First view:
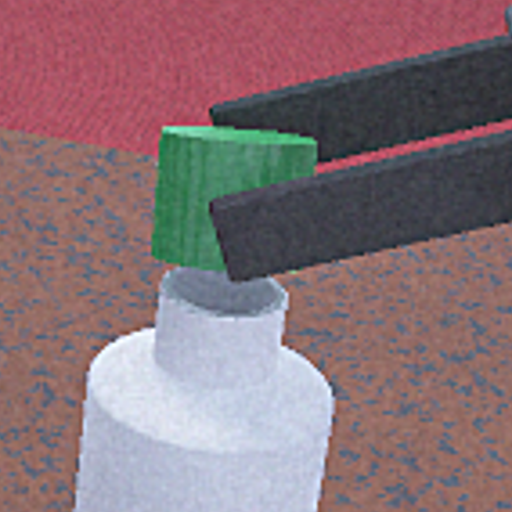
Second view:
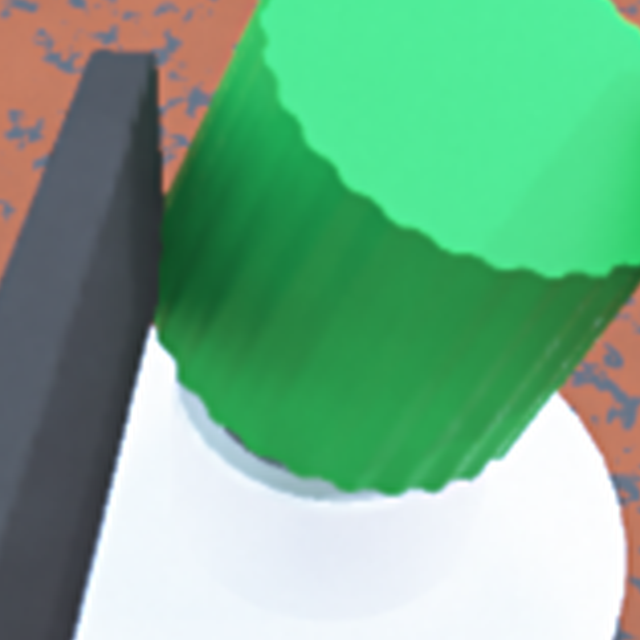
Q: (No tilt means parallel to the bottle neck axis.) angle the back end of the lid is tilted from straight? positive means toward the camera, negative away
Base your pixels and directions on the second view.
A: -2°
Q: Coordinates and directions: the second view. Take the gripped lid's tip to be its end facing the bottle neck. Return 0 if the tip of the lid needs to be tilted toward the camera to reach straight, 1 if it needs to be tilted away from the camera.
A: 1
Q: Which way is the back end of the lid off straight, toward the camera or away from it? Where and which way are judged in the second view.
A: Away from the camera, by 2°.
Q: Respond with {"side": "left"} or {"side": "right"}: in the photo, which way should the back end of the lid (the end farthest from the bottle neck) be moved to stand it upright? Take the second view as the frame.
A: {"side": "left"}
